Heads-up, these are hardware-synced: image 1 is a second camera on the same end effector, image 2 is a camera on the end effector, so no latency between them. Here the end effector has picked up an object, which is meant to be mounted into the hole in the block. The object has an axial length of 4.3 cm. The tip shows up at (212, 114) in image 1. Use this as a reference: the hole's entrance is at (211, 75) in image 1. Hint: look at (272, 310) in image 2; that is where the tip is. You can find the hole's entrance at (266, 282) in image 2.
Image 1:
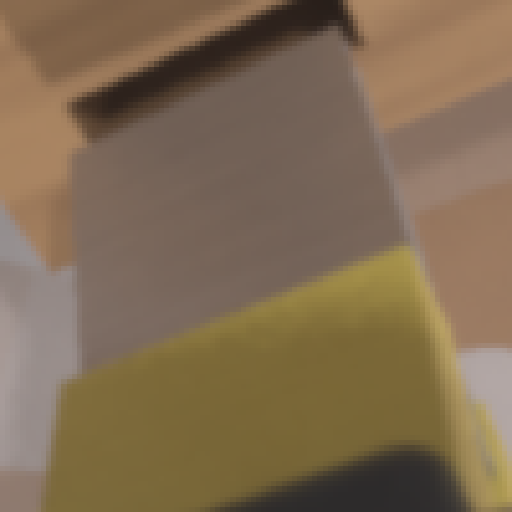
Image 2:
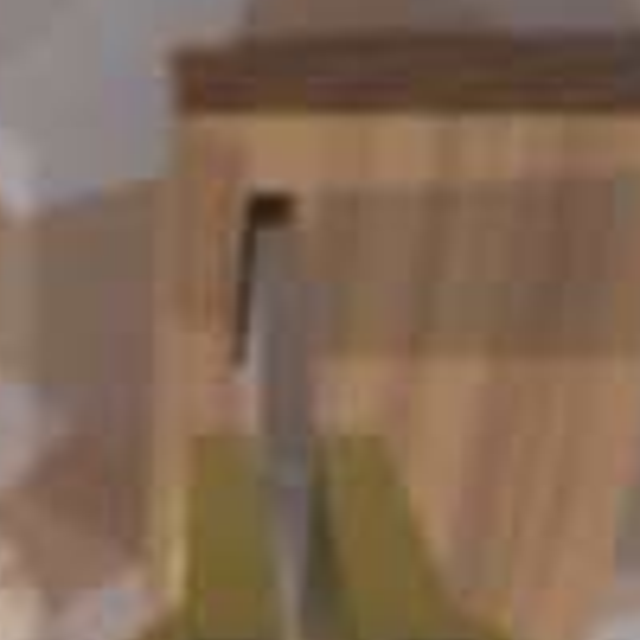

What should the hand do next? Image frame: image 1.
Swing the object's back end 4 degrees to the left and 4 degrees nearer to the camera, pivoting on its tip. Then slide it straight in.
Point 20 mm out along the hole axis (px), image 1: (219, 205)
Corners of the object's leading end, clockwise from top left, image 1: (68, 152), (337, 23), (361, 75), (99, 197)
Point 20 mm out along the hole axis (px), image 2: (286, 376)
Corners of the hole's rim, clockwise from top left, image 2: (247, 192), (302, 192), (283, 365), (232, 365)
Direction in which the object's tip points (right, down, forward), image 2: [0.11, -0.61, 0.79]
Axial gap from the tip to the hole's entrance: 7 mm
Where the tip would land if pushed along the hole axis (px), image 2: (266, 281)
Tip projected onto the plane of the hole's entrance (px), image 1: (210, 76)
